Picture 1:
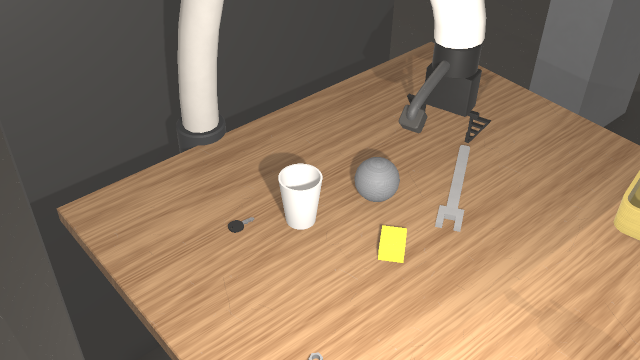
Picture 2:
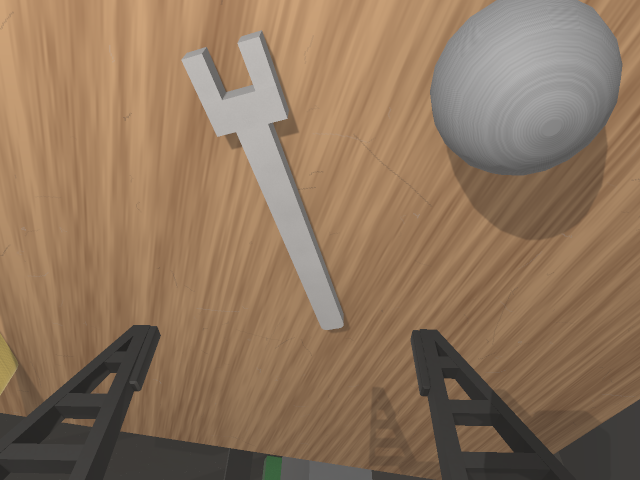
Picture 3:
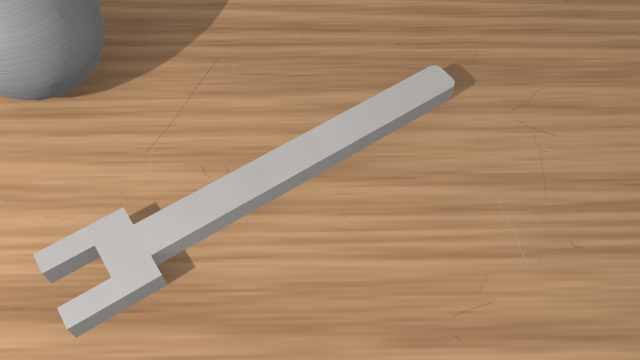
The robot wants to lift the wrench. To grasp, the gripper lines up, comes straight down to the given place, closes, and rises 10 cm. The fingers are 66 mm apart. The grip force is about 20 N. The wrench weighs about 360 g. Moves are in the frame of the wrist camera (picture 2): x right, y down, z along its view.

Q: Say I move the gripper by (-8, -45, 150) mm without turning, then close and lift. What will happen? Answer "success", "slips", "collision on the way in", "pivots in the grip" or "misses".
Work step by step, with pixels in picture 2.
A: Open fingertips: (237, 204) and (345, 206)
Their height above the table: 6 mm
Way in: clear.
The fingers overlap it by 4 mm from their tips.
Width at the pads: 18 mm
Once gripped, the pads press on it about 15° from head-on.
Weight: about 360 g
Center of mass: (286, 206), 1 mm horizontally from the middle of where it's gripped
The pads can hold that.
Answer: success

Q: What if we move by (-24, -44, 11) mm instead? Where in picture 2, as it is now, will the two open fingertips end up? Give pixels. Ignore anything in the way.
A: (90, 168) and (318, 171)

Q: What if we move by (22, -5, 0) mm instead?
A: (241, 309) and (493, 312)
